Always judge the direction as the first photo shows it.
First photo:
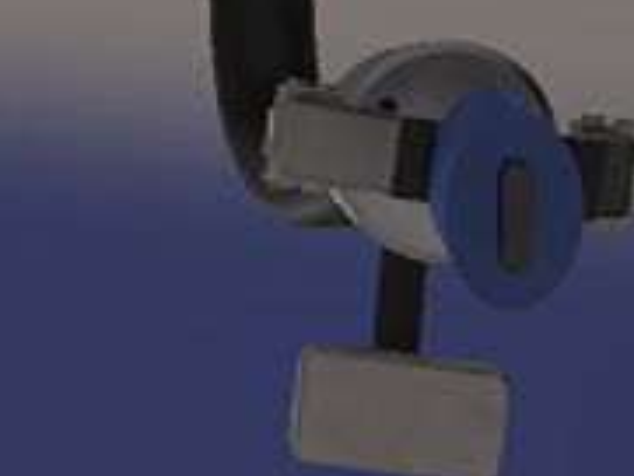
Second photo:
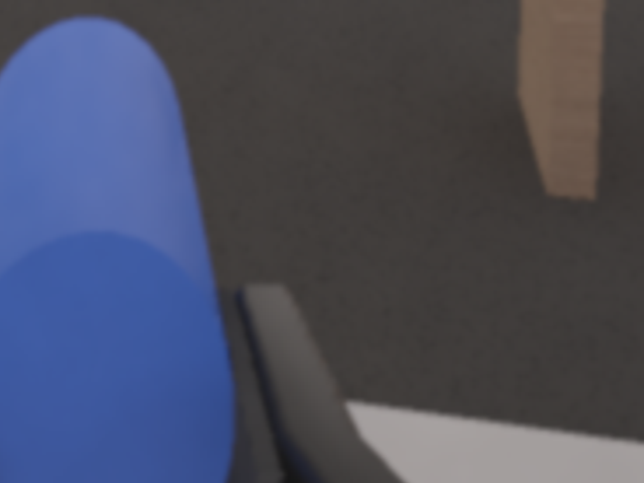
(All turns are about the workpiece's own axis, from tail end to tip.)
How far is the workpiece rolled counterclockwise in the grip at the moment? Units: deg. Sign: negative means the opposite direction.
9

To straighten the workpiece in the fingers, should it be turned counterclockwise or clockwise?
Clockwise
